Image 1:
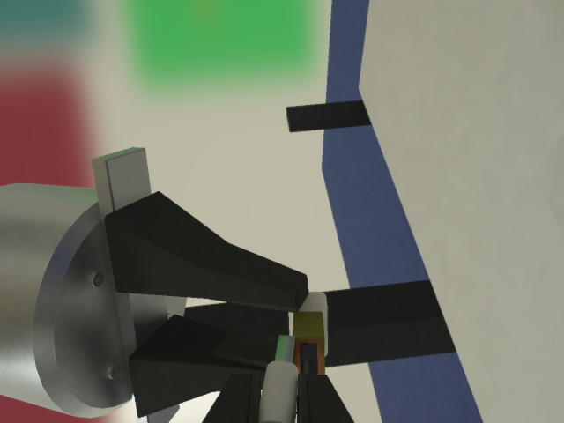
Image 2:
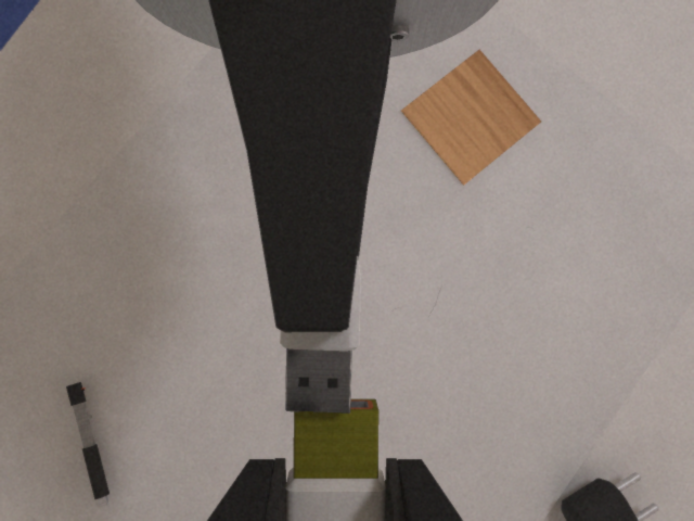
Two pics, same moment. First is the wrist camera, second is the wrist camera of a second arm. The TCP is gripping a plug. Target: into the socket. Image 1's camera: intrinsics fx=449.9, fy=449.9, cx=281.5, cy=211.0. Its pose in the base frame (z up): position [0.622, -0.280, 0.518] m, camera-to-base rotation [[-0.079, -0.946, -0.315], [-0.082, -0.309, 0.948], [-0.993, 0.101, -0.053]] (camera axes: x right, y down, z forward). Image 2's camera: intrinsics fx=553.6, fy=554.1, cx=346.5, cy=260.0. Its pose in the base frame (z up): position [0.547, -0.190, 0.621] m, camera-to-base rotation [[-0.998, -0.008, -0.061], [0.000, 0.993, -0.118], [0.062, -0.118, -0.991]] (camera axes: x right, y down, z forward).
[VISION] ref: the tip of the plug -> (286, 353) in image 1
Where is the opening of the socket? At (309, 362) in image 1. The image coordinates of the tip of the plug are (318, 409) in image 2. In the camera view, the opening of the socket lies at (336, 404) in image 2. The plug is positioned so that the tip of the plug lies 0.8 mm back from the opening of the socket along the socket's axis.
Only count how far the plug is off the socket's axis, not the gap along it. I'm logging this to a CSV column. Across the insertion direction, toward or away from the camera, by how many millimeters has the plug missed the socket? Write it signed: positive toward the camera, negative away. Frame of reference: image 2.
6.0

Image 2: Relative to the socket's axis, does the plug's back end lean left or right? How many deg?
right, 1°

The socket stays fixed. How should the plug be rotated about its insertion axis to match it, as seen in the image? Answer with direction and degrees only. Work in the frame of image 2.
counterclockwise 3 degrees

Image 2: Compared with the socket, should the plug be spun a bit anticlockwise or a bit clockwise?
anticlockwise

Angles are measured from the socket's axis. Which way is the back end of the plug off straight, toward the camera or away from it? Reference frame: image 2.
Toward the camera, by 3°.

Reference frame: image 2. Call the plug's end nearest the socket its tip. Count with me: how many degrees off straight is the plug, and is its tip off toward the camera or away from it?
3 degrees, away from the camera.

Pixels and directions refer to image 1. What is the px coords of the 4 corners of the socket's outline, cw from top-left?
(299, 342), (317, 342), (318, 380), (300, 380)

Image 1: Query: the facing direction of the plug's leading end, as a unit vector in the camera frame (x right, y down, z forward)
[0.10, -0.34, 0.94]

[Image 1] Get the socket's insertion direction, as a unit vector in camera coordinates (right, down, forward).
[0.04, -0.32, 0.95]

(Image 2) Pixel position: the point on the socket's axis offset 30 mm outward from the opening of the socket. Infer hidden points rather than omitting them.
(337, 252)

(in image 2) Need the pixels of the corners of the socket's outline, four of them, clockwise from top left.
(305, 401), (367, 401), (368, 408), (303, 407)

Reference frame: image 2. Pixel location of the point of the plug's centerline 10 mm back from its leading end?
(319, 356)

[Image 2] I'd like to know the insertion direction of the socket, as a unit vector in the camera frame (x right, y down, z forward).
[-0.01, 1.00, 0.01]

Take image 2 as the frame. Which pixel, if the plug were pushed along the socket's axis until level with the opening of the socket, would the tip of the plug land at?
(318, 413)

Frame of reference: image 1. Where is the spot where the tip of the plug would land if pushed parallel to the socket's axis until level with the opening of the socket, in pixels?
(287, 351)
